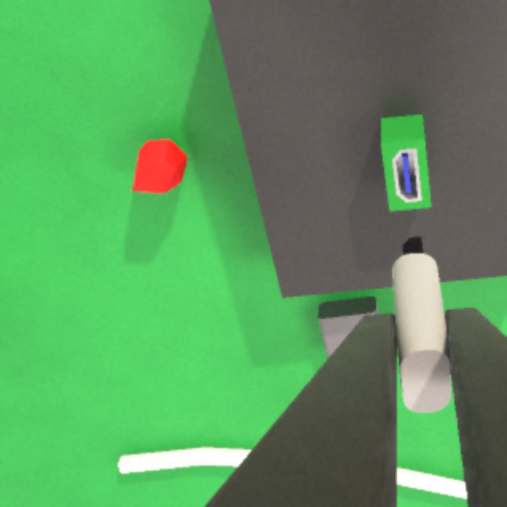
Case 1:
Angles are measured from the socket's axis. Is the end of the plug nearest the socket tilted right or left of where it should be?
left
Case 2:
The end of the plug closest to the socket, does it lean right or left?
It leans left.
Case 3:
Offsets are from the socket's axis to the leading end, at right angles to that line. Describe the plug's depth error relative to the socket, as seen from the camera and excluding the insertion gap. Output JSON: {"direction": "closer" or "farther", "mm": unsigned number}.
{"direction": "farther", "mm": 6}
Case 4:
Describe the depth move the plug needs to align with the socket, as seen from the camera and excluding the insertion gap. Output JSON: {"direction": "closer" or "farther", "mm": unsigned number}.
{"direction": "closer", "mm": 6}
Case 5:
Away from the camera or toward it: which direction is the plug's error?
Away from the camera.
